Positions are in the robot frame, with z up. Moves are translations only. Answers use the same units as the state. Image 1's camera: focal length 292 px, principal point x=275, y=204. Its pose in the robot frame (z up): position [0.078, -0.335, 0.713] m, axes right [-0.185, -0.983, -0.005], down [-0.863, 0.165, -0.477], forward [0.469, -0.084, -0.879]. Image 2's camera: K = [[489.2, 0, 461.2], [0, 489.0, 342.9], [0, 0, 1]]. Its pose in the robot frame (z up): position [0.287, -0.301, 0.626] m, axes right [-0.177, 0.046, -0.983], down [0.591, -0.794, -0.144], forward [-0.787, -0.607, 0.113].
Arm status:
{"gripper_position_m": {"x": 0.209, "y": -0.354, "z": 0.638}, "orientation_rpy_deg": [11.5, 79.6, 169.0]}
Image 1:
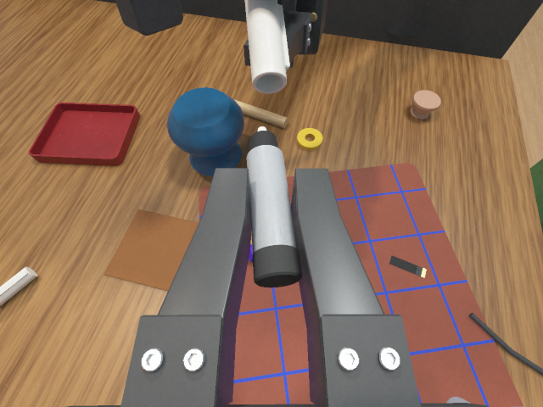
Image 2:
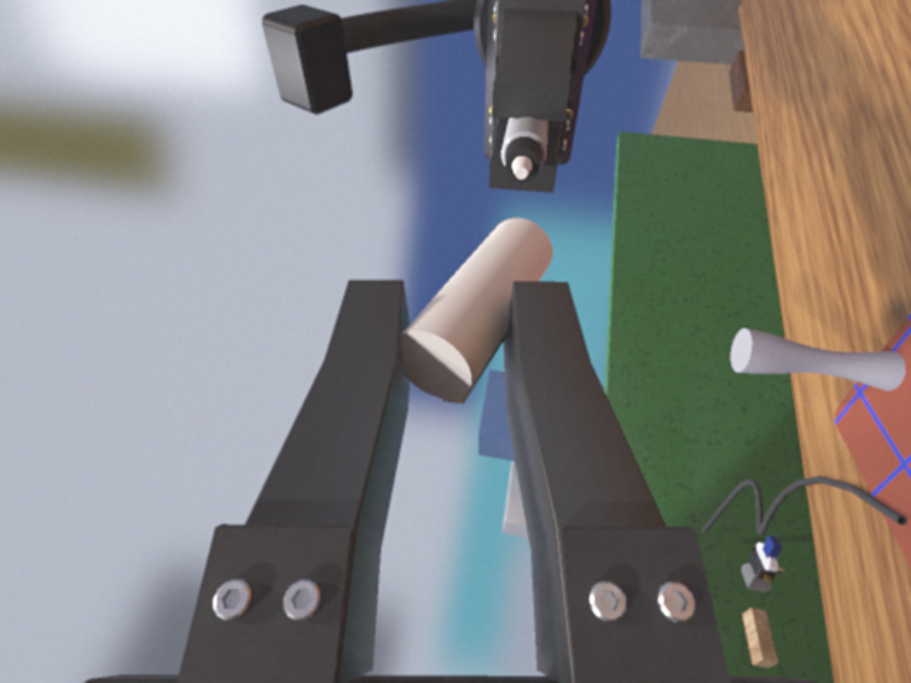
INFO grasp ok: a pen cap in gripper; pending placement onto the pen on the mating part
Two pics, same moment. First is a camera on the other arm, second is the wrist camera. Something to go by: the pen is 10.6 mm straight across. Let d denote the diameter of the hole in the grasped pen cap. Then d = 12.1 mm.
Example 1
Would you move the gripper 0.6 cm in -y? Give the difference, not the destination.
{"x": 0.000, "y": -0.006, "z": 0.000}
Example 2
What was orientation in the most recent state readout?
[11.5, 79.6, 169.0]
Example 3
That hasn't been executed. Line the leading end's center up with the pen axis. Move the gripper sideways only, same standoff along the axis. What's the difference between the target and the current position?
{"x": 0.001, "y": 0.005, "z": 0.002}
